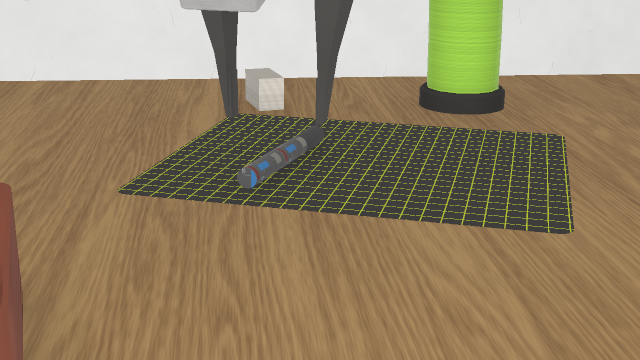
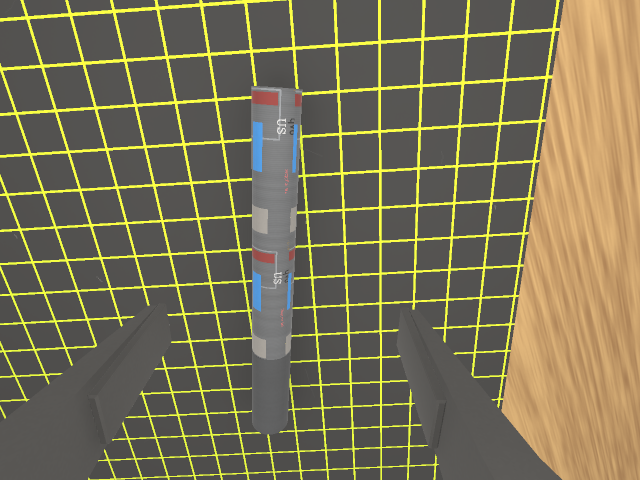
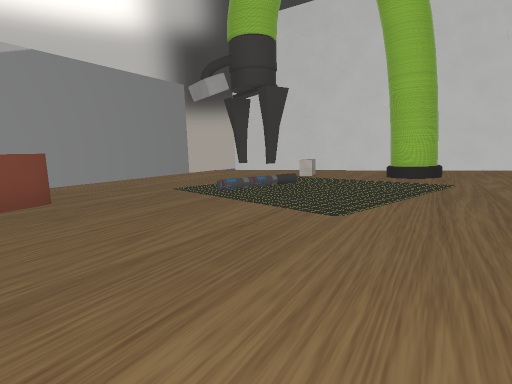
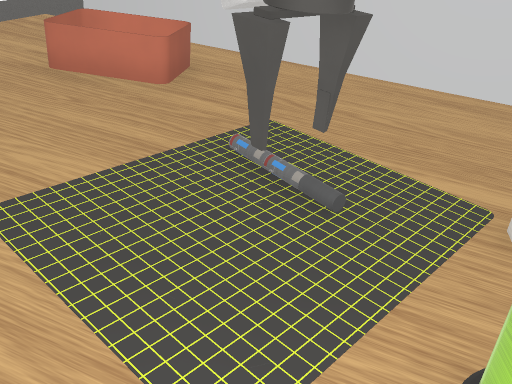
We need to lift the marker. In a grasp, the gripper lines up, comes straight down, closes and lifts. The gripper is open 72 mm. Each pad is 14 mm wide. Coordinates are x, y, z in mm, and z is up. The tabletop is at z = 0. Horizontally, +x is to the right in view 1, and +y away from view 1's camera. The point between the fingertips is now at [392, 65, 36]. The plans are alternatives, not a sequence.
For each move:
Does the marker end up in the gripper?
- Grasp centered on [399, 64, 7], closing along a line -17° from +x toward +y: Yes
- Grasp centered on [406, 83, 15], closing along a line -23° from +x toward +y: No
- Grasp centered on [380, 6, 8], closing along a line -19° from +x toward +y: Yes
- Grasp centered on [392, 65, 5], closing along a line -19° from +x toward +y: Yes
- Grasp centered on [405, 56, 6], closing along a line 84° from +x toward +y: No
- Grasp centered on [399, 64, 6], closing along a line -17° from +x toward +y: Yes
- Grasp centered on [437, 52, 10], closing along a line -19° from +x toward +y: No
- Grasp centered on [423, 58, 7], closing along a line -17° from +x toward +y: Yes
